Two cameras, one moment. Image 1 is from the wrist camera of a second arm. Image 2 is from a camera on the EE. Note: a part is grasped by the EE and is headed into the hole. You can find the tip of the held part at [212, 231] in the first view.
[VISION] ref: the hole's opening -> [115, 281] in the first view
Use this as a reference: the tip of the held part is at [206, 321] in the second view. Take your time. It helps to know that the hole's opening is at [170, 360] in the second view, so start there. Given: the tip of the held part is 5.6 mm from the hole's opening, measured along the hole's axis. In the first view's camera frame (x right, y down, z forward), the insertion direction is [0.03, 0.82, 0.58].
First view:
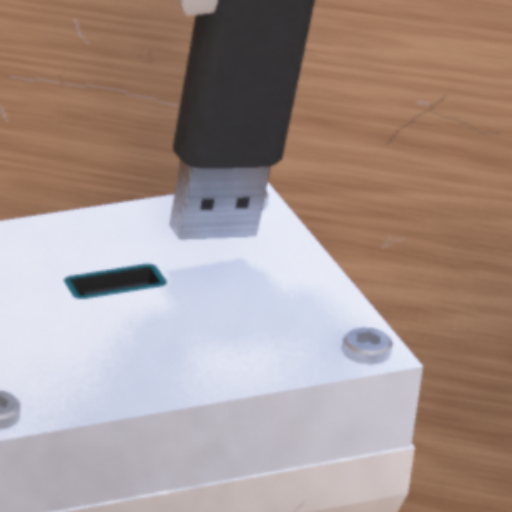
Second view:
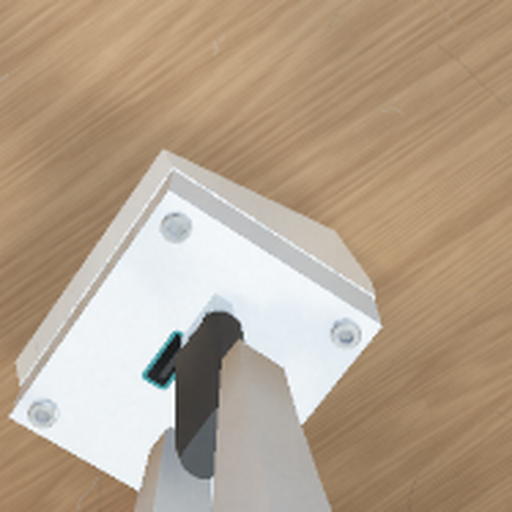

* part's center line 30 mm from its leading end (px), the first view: [249, 35]
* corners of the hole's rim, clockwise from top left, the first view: [69, 279], [150, 266], [161, 283], [79, 296]
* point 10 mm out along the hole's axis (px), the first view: [117, 220]
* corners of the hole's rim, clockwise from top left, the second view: [176, 333], [195, 344], [163, 387], [145, 376]
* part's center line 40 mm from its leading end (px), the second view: [214, 415]
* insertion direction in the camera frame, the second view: [0.00, -0.30, 0.95]
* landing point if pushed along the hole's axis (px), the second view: [207, 308]
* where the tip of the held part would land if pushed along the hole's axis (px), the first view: [210, 265]
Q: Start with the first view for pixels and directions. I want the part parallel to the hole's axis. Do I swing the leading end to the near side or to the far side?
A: far side
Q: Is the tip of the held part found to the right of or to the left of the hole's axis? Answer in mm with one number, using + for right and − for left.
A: +13
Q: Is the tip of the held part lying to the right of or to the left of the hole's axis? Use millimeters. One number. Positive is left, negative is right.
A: -13
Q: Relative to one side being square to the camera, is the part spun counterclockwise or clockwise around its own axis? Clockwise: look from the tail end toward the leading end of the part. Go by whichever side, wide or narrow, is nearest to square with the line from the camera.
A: counterclockwise
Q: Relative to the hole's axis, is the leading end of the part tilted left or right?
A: left
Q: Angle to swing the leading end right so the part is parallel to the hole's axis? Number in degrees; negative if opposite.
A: +6
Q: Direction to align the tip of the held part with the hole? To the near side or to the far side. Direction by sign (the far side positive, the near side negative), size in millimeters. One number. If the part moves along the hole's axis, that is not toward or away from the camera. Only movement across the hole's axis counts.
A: -6
